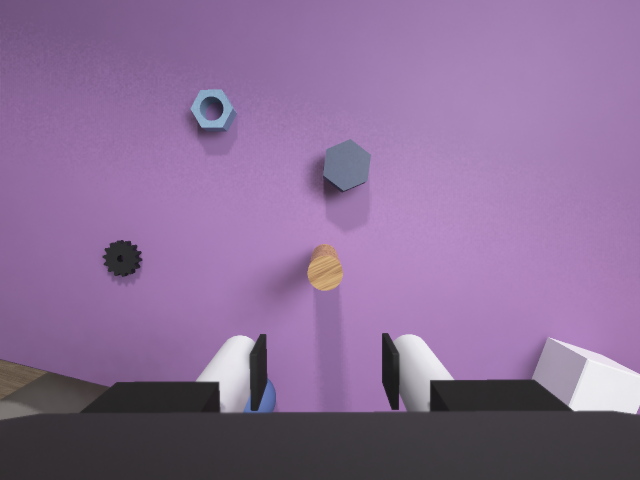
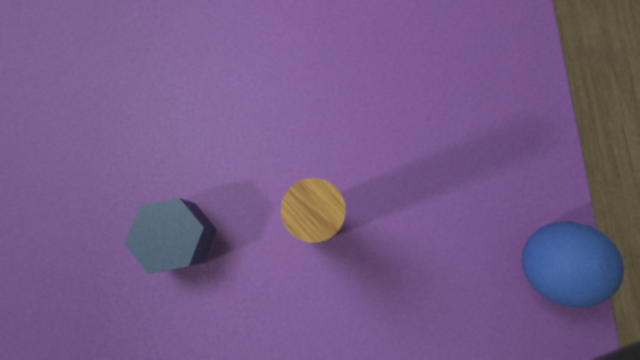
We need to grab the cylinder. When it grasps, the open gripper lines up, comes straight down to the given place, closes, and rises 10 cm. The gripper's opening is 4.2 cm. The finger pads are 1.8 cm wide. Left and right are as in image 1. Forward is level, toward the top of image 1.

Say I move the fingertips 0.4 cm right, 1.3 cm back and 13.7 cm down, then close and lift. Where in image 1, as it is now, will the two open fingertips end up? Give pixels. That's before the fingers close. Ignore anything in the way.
(301, 301) and (357, 301)

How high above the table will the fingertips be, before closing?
7.5 cm

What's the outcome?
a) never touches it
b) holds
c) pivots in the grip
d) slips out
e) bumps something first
a

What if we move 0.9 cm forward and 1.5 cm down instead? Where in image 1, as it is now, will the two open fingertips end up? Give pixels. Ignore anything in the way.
(272, 320) and (376, 320)

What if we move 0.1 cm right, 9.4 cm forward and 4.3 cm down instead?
(281, 124) and (372, 123)
